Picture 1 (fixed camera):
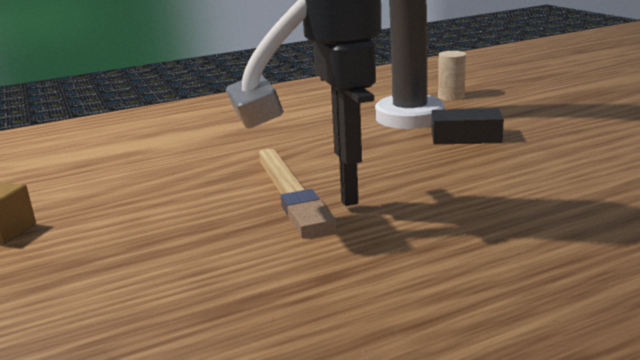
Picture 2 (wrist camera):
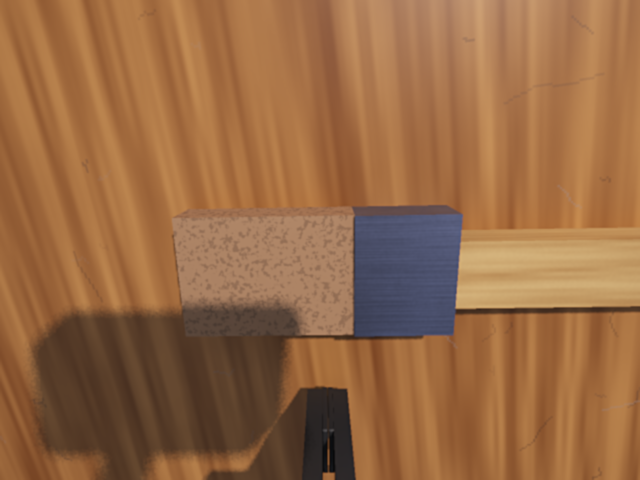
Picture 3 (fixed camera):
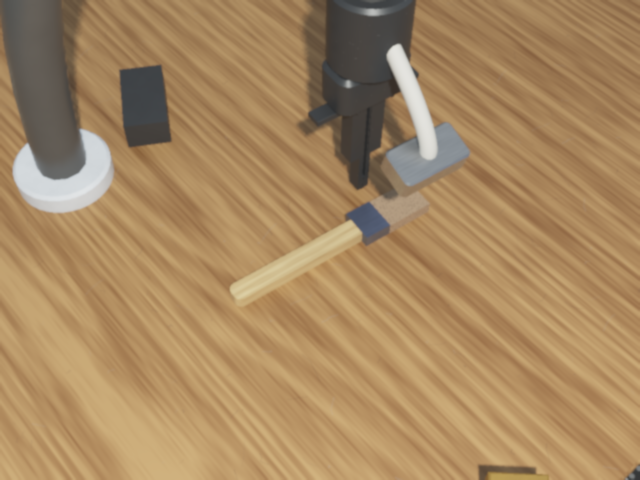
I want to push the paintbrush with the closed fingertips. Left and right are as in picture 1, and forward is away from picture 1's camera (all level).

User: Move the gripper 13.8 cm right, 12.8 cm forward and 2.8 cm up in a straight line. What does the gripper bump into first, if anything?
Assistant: Nothing
